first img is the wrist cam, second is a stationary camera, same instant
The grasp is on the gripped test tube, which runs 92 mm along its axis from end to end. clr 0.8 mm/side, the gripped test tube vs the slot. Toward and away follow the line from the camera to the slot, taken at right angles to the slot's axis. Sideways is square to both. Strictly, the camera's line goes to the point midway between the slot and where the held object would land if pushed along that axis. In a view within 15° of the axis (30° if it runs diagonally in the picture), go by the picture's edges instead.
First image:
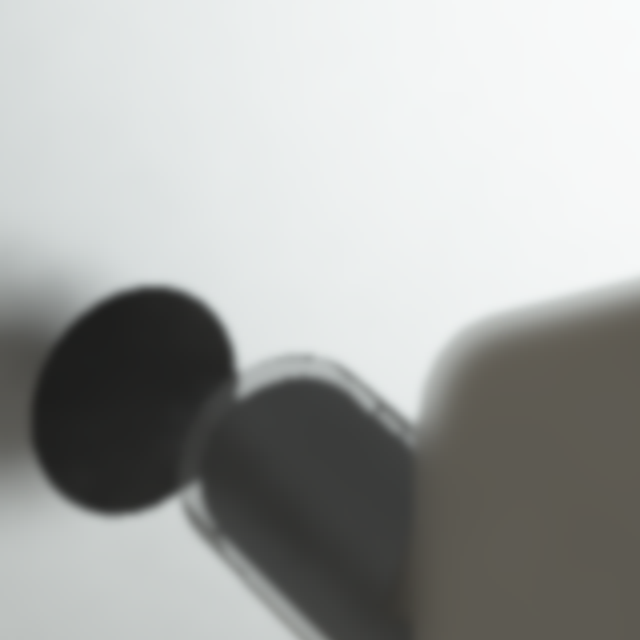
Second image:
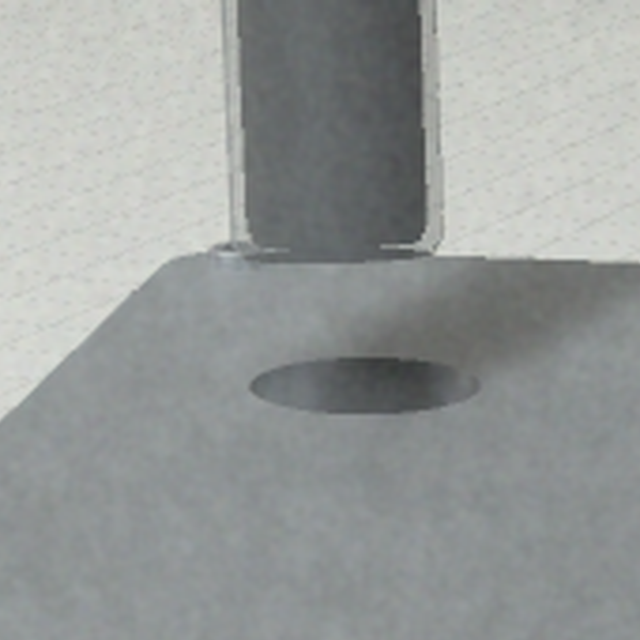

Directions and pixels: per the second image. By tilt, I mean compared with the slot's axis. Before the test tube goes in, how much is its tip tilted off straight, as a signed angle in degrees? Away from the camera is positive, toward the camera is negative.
-8°

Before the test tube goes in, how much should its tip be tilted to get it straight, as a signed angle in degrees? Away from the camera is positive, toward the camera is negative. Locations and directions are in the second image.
+8°

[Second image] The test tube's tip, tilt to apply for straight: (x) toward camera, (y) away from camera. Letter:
y

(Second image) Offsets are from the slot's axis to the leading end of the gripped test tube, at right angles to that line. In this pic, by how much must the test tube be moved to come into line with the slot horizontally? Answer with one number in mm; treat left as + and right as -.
-2 mm

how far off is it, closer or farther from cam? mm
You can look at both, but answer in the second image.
closer, 4 mm

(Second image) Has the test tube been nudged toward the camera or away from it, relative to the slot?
Toward it

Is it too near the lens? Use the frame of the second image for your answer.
Yes
